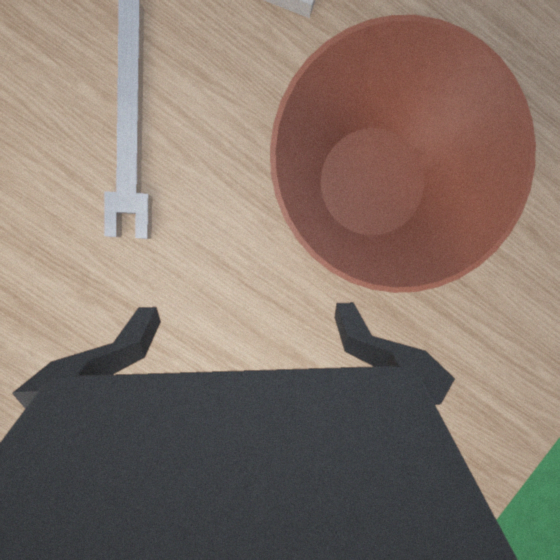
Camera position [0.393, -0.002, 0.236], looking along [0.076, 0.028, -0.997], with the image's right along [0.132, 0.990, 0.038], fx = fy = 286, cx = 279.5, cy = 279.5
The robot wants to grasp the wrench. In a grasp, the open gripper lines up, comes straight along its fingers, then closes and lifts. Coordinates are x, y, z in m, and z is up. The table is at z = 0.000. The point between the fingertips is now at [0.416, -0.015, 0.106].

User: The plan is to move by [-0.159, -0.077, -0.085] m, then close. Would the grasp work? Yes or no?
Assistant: No

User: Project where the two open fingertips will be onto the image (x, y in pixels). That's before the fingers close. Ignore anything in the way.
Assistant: [57, 83] and [173, 84]

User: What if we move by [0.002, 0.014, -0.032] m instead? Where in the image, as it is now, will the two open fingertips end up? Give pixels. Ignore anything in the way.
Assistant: [206, 303] and [346, 300]

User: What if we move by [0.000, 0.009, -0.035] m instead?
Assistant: [197, 300] and [336, 297]

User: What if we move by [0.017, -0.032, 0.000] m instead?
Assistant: [93, 360] and [270, 355]

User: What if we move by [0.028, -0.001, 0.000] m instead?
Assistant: [167, 374] and [340, 368]

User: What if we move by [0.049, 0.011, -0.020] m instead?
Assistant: [209, 394] and [357, 389]

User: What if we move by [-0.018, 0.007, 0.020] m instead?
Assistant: [149, 274] and [358, 270]

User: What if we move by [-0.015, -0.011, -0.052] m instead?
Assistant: [169, 278] and [296, 275]

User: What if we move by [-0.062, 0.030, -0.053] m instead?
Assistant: [224, 193] and [351, 192]
